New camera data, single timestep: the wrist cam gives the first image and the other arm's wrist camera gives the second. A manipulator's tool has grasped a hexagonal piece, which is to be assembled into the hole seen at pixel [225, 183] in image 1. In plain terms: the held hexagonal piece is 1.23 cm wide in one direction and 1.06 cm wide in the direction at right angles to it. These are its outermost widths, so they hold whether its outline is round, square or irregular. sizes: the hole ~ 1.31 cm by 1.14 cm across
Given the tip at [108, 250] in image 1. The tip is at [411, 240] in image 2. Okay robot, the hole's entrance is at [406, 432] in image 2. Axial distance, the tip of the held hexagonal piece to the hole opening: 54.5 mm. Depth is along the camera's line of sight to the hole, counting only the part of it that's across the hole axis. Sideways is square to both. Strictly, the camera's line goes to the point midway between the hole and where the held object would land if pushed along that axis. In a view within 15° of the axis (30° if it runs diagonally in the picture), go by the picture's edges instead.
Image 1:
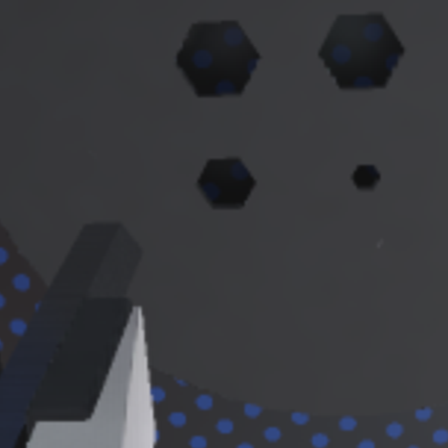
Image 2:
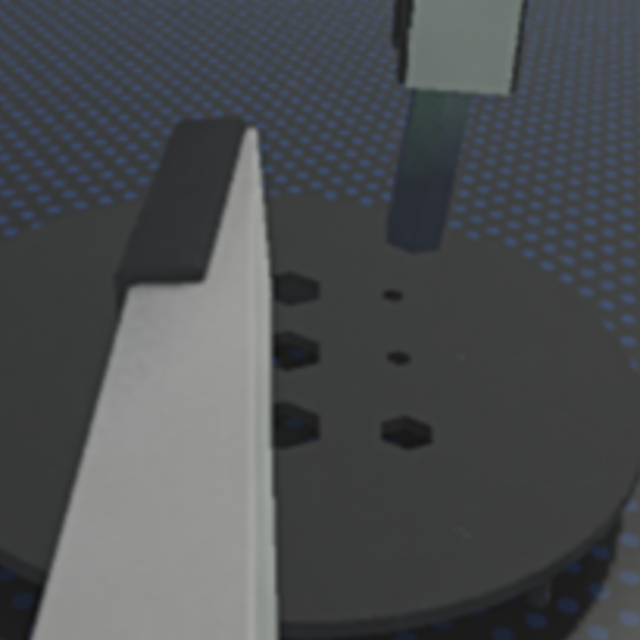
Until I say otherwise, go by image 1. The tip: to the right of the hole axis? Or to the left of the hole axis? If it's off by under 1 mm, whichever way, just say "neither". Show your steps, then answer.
Tip at [108, 250], hole at [225, 183]
Gap along the axis ≈ 54.5 mm
Pushed straight in, it lands at [152, 163]
Its miss has a component of 75.8 px to the left
Scale that way ≈ 4.65 px/mm
Offset = 75.8 / 4.65 = 16.3 mm
So: left

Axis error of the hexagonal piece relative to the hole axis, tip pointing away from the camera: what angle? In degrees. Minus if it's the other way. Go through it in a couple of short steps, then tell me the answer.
Tip at [108, 250]
50 mm back along its center line: [26, 421]
If it were straight, that would be at [37, 392]
The difference has a component of 31.6 px further from the camera
At about 6.89 px/mm, that's 31.6 / 6.89 = 4.6 mm
Its back end leans asin(4.6 / 50) = 5° that way, so its tip points nearer to the camera
So: -5
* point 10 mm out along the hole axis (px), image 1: [222, 197]
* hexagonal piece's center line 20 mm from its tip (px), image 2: [430, 149]
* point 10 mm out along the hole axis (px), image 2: [411, 393]
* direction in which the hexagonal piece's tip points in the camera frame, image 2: [-0.16, 0.93, 0.33]
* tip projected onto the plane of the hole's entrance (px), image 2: [385, 475]

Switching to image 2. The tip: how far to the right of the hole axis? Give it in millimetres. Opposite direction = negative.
-3.5

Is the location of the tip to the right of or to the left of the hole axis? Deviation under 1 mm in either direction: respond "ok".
left
